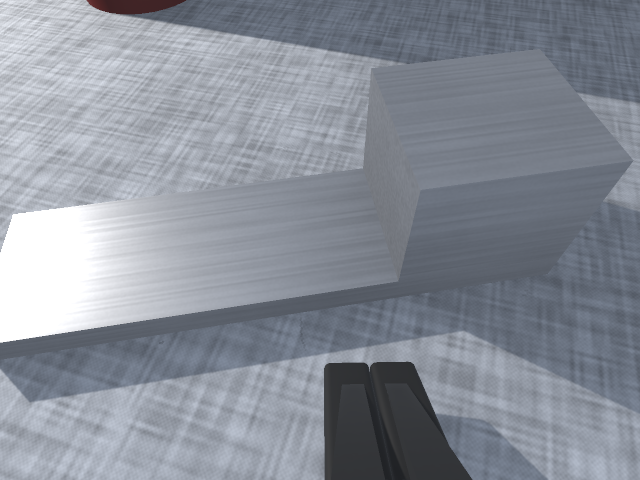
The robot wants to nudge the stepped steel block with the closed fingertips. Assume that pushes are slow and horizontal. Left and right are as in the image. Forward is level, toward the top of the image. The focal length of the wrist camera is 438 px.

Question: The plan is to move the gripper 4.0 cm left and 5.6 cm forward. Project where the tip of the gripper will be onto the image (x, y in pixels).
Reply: (231, 208)

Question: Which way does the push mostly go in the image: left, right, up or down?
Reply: up

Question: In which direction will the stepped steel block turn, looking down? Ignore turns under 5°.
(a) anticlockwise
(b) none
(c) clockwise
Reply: c

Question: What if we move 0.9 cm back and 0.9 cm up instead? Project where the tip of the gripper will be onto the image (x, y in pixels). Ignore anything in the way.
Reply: (374, 411)
